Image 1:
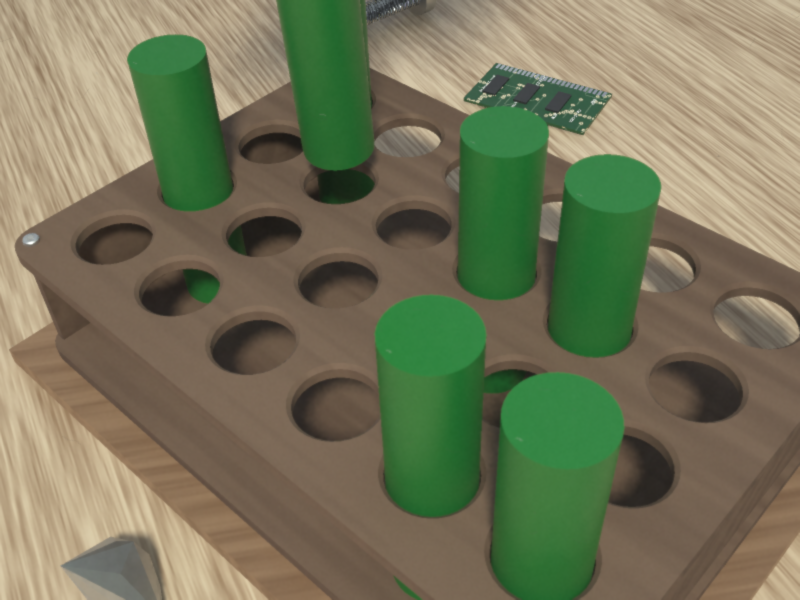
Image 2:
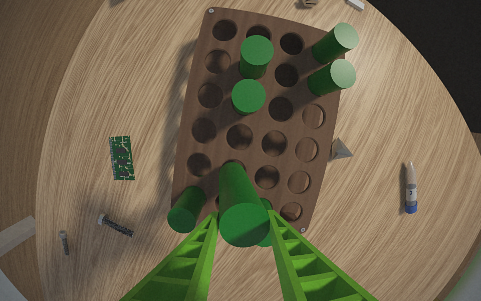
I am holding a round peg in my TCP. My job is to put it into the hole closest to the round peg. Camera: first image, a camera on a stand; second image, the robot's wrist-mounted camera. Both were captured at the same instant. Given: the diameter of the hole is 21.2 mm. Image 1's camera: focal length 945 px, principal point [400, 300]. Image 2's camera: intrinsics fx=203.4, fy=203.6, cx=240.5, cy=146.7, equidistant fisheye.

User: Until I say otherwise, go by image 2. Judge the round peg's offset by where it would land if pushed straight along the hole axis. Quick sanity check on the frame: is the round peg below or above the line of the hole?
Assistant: Above
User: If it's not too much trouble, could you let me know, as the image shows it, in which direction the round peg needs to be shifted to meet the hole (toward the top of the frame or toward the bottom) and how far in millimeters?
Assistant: Toward the bottom of the frame, 1 mm
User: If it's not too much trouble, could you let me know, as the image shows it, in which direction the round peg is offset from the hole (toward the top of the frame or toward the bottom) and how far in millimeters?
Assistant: Toward the top of the frame, 1 mm
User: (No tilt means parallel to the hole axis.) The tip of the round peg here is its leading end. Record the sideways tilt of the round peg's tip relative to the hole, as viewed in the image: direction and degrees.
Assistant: Left, 5°
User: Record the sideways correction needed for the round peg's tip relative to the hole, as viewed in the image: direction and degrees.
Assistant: Right, 5°
